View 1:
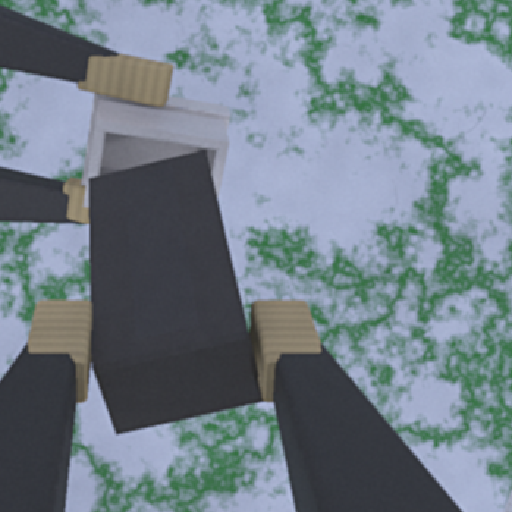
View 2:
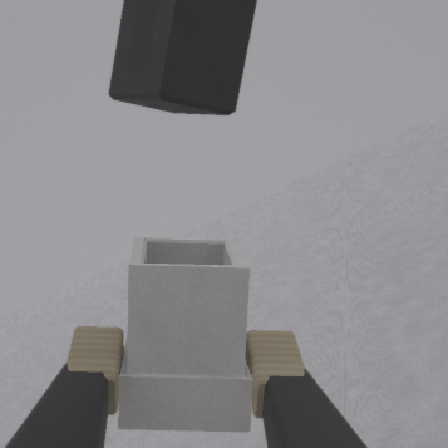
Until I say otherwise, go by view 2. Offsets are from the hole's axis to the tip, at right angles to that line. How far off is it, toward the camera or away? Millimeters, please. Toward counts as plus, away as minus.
+1.2 mm
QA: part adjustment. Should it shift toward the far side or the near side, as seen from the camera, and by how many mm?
Far side, 1.2 mm
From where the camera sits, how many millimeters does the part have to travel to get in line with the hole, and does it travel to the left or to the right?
4.5 mm, to the right
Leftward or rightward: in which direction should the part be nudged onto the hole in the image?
Rightward
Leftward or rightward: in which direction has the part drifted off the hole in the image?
Leftward
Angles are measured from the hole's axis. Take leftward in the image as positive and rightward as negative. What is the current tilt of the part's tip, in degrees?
9°
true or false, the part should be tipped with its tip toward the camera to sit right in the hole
false
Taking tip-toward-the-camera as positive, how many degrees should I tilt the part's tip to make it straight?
-5 degrees
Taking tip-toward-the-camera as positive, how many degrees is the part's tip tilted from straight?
5 degrees
